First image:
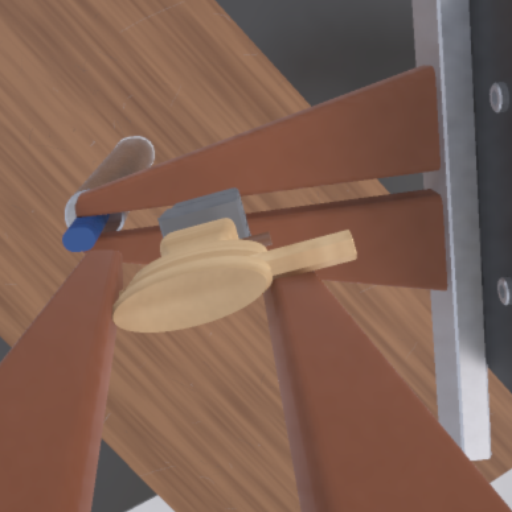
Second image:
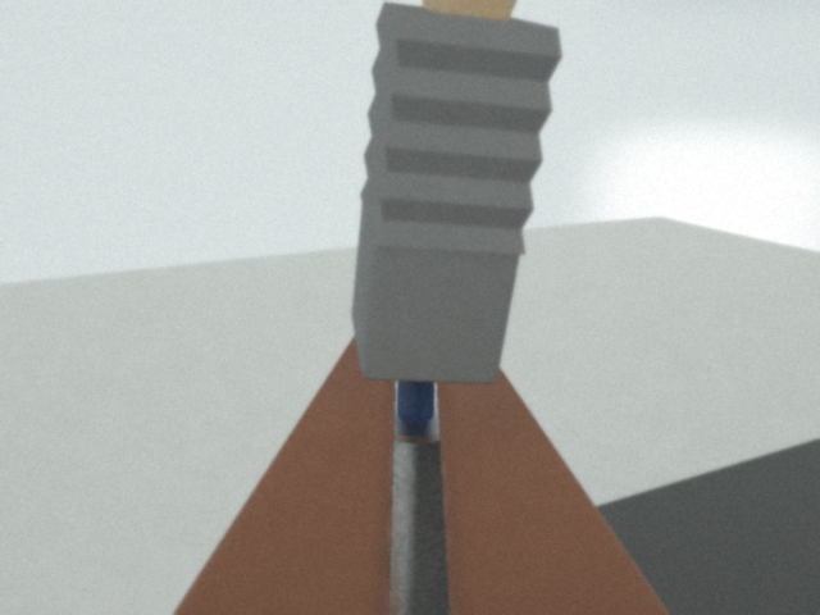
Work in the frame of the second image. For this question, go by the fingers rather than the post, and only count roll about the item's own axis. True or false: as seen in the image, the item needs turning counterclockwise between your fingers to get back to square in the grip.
False
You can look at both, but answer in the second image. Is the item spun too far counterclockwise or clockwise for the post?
Counterclockwise
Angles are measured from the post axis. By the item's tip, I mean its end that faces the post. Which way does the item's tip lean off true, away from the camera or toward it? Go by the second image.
Toward
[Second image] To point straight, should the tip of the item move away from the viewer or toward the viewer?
away
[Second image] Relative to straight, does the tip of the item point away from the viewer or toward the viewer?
toward
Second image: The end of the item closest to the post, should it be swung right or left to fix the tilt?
It should be swung right.
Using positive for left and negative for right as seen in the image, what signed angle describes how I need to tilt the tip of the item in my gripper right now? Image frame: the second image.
-7°
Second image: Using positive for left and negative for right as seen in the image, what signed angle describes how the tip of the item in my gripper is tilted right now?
7°
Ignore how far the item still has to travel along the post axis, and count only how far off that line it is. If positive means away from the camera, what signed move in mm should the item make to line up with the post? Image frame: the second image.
+25.4 mm
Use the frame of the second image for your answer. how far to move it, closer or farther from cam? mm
farther, 25.4 mm
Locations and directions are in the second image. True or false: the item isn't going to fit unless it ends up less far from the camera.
False
